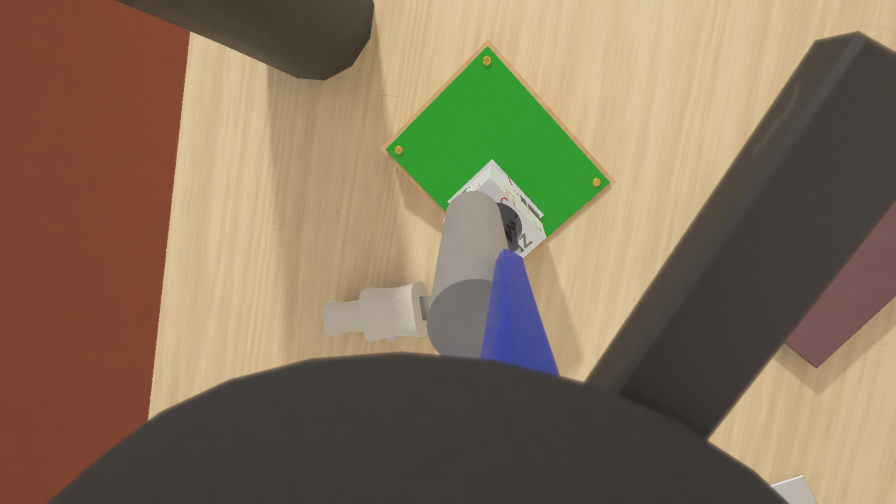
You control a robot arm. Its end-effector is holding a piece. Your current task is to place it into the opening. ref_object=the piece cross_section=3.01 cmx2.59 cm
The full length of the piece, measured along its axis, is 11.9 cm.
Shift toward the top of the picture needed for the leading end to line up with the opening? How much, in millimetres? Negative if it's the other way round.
-6.1
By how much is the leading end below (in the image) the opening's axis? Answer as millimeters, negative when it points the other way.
-6.1
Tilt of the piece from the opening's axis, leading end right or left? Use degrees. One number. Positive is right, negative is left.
-3
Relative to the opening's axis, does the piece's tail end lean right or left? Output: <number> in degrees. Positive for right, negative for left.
3
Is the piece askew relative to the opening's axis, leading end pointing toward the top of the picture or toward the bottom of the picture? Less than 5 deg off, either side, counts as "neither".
neither
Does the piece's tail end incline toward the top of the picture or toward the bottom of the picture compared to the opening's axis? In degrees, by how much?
Down, 2 deg
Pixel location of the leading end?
(472, 218)
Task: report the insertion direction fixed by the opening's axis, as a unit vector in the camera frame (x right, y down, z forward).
[0.09, -0.27, 0.96]
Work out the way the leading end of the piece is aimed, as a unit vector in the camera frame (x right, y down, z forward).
[0.03, -0.30, 0.95]
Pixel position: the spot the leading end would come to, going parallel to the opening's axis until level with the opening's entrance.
(473, 216)
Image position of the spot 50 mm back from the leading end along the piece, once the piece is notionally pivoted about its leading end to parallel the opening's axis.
(466, 244)
